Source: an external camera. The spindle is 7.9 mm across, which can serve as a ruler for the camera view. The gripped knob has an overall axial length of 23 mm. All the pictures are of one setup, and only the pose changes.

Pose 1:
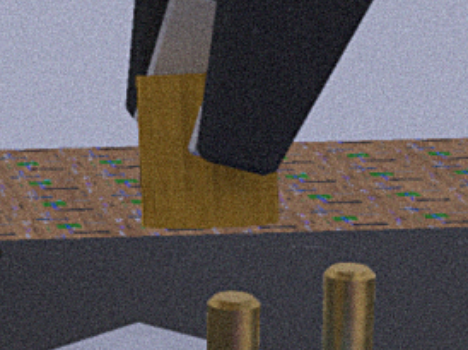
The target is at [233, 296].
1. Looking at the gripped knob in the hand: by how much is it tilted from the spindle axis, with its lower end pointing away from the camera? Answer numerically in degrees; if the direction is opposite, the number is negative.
-11
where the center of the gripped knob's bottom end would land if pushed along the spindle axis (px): [209, 294]

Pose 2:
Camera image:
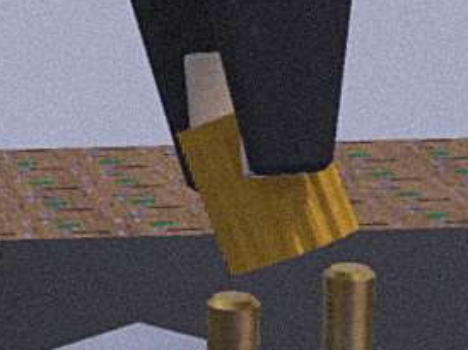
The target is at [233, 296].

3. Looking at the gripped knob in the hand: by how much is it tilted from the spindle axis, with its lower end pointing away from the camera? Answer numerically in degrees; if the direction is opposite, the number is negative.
-10
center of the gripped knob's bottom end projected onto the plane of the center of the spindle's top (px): [293, 294]

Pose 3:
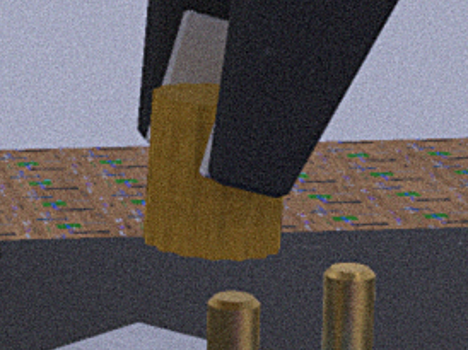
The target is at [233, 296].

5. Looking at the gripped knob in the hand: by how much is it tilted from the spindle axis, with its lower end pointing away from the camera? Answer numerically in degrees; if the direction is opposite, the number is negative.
-1
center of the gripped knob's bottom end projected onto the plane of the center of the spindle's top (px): [209, 295]

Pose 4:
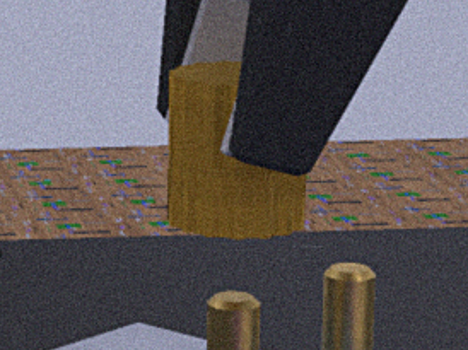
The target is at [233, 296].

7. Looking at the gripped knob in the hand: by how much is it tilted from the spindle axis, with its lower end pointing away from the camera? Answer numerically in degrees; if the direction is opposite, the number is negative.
0
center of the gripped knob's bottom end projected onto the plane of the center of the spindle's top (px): [233, 296]

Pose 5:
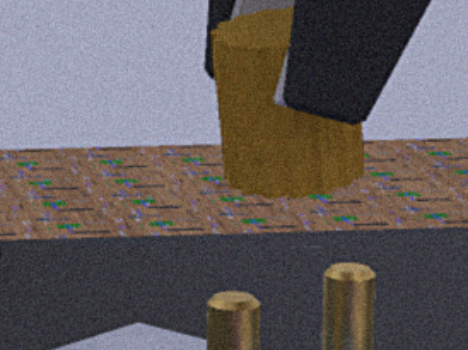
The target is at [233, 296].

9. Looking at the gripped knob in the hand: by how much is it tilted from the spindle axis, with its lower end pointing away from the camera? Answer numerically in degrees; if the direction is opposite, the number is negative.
7
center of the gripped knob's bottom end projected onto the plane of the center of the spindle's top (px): [291, 303]

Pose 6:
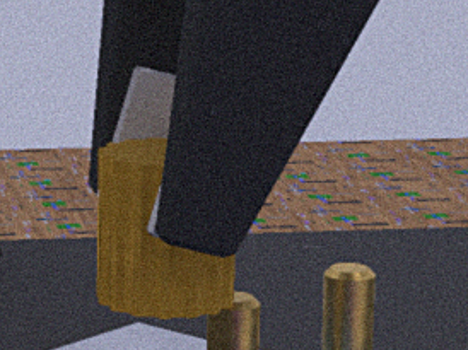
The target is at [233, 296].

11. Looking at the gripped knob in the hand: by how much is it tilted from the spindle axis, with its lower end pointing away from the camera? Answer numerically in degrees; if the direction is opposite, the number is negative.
0
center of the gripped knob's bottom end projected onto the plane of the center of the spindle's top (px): [165, 300]

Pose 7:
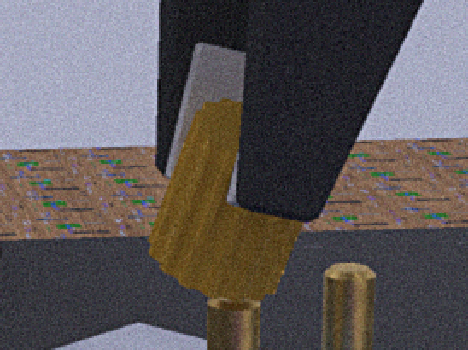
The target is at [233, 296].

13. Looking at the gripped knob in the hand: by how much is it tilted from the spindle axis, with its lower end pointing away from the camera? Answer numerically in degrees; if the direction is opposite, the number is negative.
15
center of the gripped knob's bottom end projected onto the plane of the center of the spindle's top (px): [211, 297]

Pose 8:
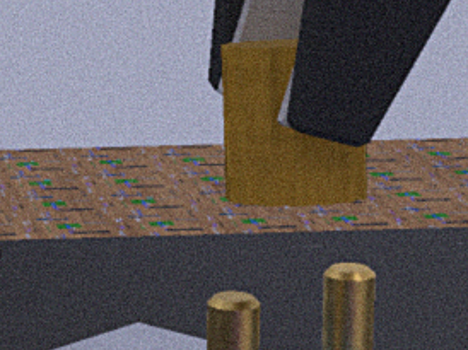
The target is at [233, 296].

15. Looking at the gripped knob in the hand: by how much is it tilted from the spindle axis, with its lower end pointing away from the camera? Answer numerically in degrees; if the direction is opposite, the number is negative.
-6
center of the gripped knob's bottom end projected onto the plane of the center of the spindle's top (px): [293, 309]
